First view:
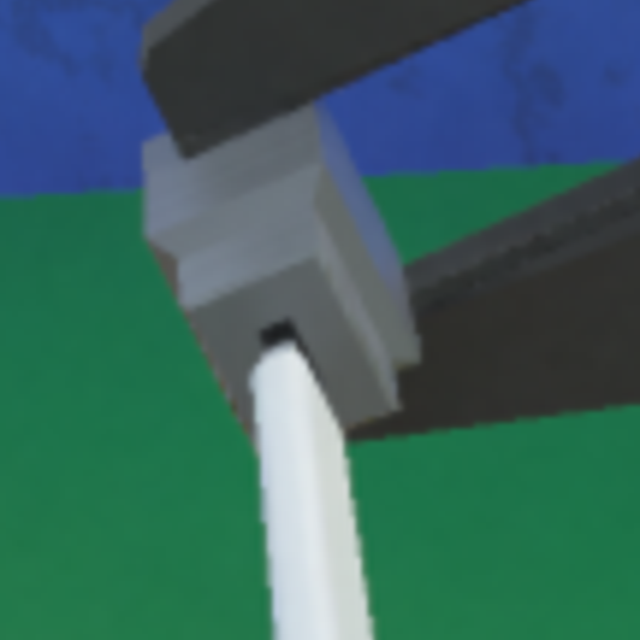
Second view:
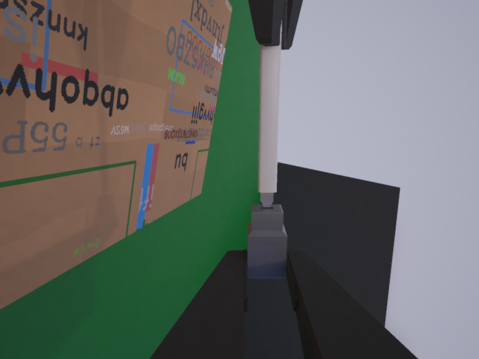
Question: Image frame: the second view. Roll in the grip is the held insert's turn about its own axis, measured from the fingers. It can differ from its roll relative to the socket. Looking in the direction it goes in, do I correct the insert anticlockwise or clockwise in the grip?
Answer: clockwise
